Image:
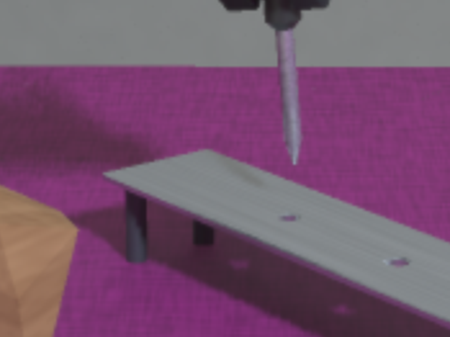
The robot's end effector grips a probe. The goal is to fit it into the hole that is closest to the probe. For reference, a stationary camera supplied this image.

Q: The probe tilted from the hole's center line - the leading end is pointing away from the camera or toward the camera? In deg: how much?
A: 5.9 degrees toward

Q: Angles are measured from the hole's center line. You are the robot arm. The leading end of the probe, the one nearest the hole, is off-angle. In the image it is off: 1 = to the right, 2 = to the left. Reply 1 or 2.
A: 1

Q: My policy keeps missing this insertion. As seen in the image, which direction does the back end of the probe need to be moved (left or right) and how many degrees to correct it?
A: Right, 5.4 degrees

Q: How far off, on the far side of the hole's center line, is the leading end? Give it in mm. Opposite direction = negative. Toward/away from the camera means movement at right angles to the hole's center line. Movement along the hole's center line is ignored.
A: 3.1

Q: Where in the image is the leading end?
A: (295, 164)

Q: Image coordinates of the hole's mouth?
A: (288, 216)

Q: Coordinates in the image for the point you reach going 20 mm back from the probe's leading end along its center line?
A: (287, 73)

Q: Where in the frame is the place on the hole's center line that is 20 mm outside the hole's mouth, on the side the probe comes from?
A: (290, 128)

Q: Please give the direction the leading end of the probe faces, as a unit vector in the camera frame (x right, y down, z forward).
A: [0.12, 0.97, 0.20]

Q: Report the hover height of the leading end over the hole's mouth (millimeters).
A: 10.8

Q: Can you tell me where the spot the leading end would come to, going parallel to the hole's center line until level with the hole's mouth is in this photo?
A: (294, 212)
